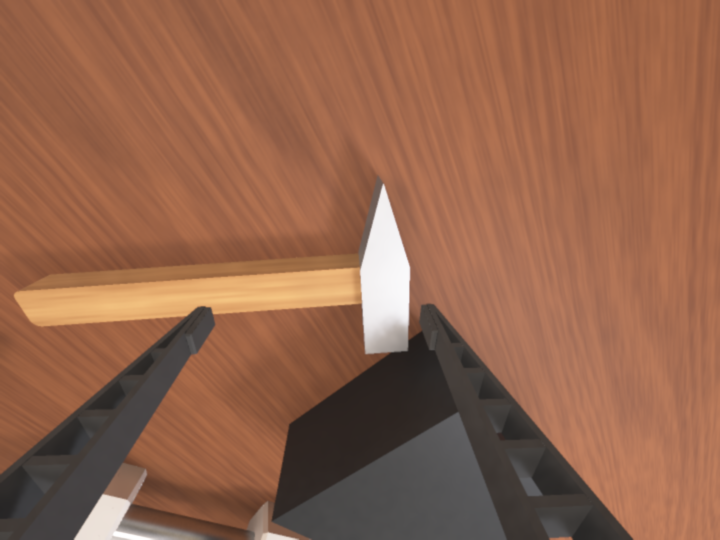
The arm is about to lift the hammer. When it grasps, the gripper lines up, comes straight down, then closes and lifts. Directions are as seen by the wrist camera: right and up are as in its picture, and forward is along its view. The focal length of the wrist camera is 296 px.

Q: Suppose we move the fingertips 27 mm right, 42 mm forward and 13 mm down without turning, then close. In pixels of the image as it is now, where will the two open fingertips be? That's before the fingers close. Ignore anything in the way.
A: (309, 329) and (455, 327)

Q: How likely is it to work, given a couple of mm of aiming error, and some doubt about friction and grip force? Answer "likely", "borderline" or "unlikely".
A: unlikely
